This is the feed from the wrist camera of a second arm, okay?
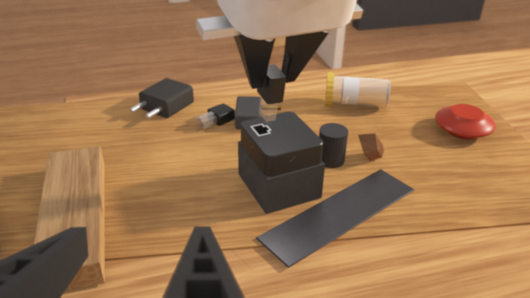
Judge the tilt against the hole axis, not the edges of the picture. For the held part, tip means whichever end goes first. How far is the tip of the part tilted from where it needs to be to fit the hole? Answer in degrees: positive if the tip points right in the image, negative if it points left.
-6°

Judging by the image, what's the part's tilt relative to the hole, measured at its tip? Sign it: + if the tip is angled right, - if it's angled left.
-6°

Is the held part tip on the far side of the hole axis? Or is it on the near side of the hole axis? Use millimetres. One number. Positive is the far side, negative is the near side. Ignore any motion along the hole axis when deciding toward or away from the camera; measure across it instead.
-16
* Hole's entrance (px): [260, 129]
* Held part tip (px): [266, 116]
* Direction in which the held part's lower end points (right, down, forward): [-0.11, 0.80, 0.59]
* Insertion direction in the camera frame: [-0.01, 0.83, 0.55]
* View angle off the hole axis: 58°
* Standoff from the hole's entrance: 20 mm
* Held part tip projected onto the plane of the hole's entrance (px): [266, 142]
